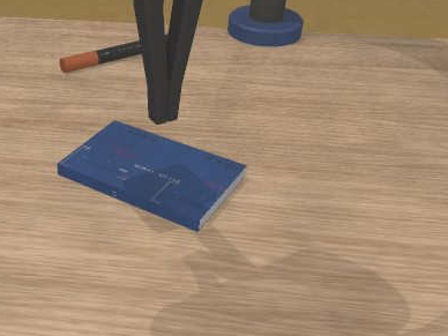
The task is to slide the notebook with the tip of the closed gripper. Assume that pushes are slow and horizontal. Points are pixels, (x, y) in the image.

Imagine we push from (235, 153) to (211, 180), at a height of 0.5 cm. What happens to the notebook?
It slides, and turns clockwise by about 20° (seen from above).
